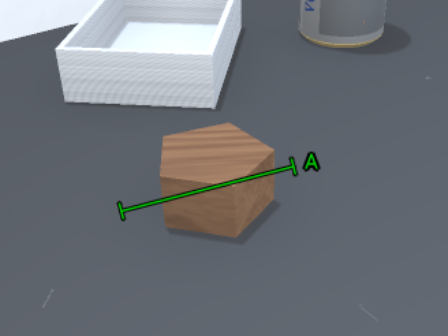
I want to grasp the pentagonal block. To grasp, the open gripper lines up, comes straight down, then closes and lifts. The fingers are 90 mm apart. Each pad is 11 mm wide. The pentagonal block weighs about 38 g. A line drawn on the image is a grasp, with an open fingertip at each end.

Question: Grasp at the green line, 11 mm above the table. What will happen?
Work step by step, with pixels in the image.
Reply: Open fingertips: (121, 211) and (293, 166)
Way in: clear.
The fingers overlap it by 18 mm from their tips.
Width at the pads: 55 mm
Once gripped, the pads press on it about 20° from head-on.
Weight: about 38 g
Center of mass: (213, 178), 3 mm horizontally from the middle of where it's gripped
The pads can hold that.
Answer: It's held firmly, and lifts cleanly.
